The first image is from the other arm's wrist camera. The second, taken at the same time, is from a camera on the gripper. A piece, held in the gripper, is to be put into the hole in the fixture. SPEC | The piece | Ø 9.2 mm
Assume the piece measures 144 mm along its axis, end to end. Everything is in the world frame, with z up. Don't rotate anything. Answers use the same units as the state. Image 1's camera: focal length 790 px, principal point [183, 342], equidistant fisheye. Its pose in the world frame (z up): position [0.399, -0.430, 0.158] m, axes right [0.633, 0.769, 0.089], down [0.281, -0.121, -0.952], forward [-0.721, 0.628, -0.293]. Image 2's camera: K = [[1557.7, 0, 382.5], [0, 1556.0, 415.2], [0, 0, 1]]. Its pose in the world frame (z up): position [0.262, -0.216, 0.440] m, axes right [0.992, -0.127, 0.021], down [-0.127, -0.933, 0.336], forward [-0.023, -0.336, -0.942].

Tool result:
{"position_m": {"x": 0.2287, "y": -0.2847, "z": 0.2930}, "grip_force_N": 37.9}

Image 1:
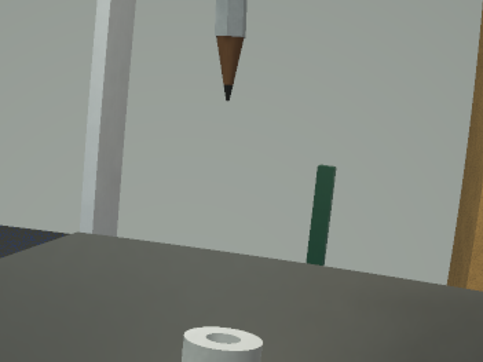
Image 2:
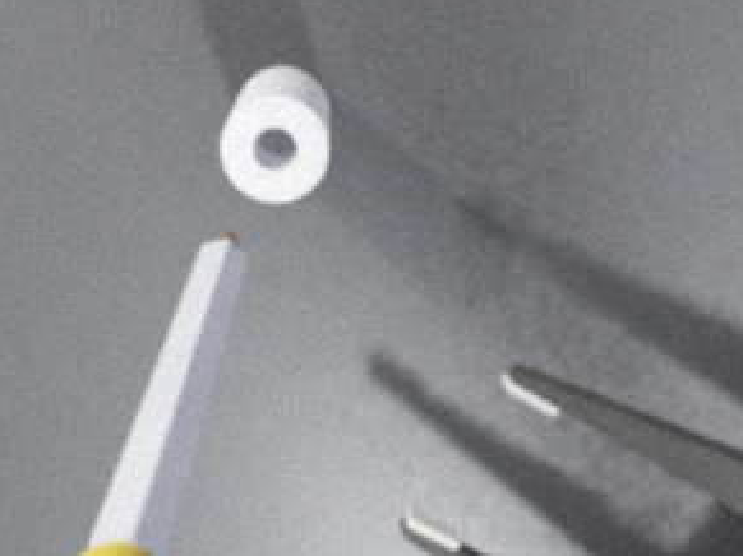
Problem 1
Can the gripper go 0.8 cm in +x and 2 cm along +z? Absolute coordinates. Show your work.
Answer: Now at {"x": 0.2287, "y": -0.2847, "z": 0.2930}
Move by {"x": 0.0080, "y": 0.0000, "z": 0.0200}
x: 0.2287 + 0.0080 = 0.2367
y: -0.2847 + 0.0000 = -0.2847
z: 0.2930 + 0.0200 = 0.3130
Final answer: {"x": 0.2367, "y": -0.2847, "z": 0.3130}
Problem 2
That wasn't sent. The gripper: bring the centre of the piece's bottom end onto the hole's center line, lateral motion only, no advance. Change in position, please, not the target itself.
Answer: {"x": 0.0053, "y": 0.0027, "z": 0.0000}
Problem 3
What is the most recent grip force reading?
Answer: 37.9 N
